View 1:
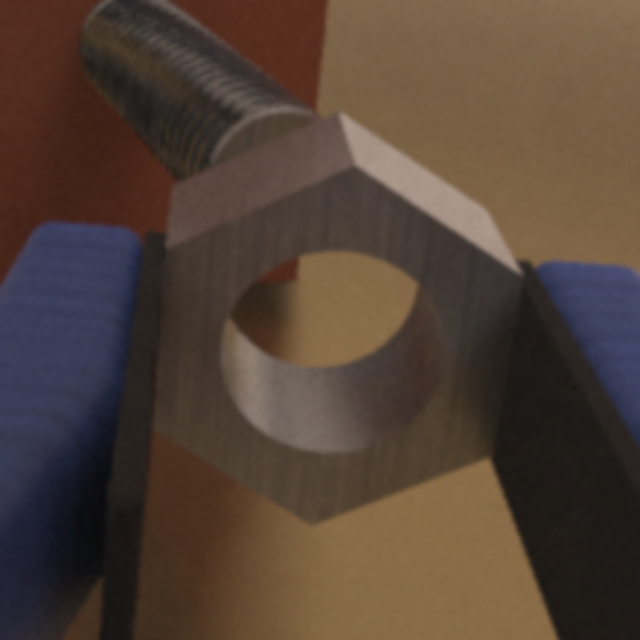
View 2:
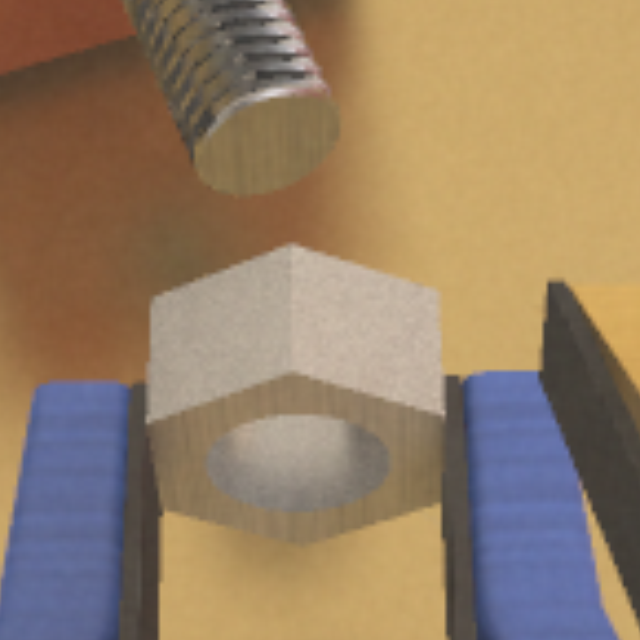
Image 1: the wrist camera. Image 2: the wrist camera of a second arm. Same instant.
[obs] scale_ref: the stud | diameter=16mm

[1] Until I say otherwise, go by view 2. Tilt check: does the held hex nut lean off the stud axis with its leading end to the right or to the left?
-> Right
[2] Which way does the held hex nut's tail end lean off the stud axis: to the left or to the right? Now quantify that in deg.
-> 19° left
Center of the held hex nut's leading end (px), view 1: (318, 279)
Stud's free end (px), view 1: (277, 180)
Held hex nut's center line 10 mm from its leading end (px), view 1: (328, 332)
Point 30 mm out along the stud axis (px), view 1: (417, 313)
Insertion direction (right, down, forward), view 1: [-0.28, -0.34, 0.90]
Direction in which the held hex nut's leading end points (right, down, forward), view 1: [0.05, -0.32, 0.95]
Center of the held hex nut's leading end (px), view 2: (297, 339)
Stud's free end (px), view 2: (270, 145)
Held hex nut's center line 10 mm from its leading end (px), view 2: (298, 430)
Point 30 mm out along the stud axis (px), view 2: (379, 383)
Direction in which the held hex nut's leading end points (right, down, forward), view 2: [0.02, -0.81, 0.58]
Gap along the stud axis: 22.6 mm
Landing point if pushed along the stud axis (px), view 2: (219, 161)
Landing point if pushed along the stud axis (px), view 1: (227, 183)
